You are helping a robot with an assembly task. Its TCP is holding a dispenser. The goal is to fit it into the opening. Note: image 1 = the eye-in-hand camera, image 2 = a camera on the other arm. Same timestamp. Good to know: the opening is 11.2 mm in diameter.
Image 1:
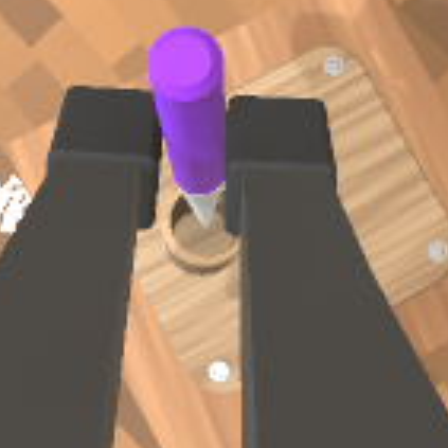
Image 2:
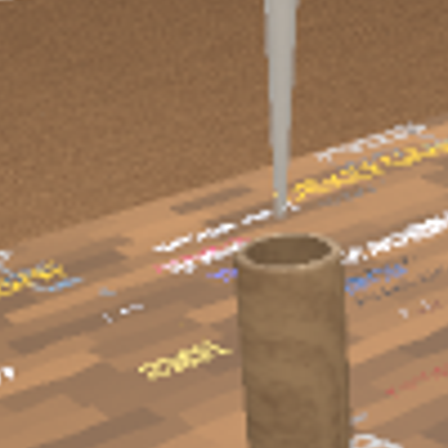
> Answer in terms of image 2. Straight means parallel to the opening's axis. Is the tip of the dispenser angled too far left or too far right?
Too far left

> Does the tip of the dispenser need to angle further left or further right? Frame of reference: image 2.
Further right

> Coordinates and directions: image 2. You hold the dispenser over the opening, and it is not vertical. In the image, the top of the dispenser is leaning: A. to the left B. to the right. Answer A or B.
B

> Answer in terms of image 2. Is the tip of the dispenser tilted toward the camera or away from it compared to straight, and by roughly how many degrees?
Toward the camera, 2°

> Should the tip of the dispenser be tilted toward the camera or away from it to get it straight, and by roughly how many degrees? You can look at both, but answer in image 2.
Away from the camera, 2°
